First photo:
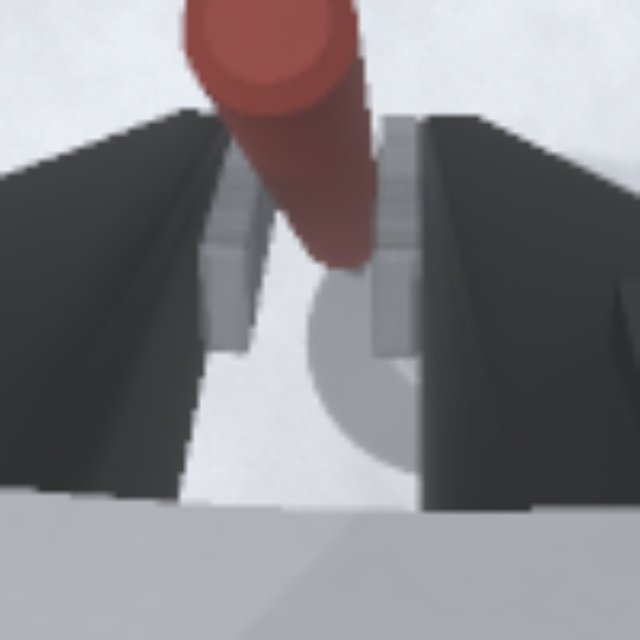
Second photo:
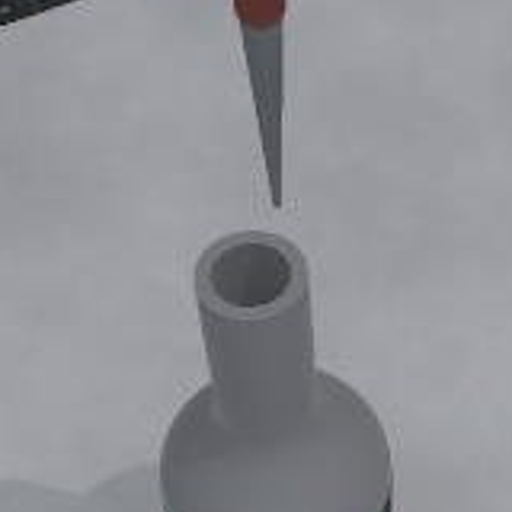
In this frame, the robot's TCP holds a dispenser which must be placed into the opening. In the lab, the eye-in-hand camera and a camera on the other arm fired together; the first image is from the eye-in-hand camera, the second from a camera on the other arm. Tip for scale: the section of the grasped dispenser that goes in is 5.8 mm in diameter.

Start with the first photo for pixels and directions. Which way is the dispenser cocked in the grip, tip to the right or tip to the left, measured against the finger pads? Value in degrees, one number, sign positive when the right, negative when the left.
0

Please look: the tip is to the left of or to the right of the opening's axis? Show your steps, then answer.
Tip at (358, 272), opening at (462, 312)
Gap along the axis ≈ 28.6 mm
Pushed straight in, it lands at (365, 296)
Its miss has a component of 96.5 px to the left
Scale that way ≈ 8.34 px/mm
Offset = 96.5 / 8.34 = 11.6 mm
Answer: Left

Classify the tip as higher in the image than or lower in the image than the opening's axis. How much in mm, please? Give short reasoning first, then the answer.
Tip at (358, 272), opening at (462, 312)
Gap along the axis ≈ 28.6 mm
Pushed straight in, it lands at (365, 296)
Its miss has a component of 16.7 px toward the top of the picture
Scale that way ≈ 8.16 px/mm
Offset = 16.7 / 8.16 = 2.0 mm
Answer: 2.0 mm higher

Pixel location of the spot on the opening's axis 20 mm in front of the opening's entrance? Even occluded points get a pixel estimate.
(469, 298)

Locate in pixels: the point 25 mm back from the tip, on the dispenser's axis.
(348, 246)

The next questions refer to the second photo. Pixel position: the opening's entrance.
(250, 274)

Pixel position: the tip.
(277, 205)

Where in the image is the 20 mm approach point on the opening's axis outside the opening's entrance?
(240, 194)

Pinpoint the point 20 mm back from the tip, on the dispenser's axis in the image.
(268, 108)

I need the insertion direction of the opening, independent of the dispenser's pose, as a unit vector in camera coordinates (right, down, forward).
[0.01, 0.58, 0.82]

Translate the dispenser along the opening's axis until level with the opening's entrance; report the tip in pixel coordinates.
(288, 322)
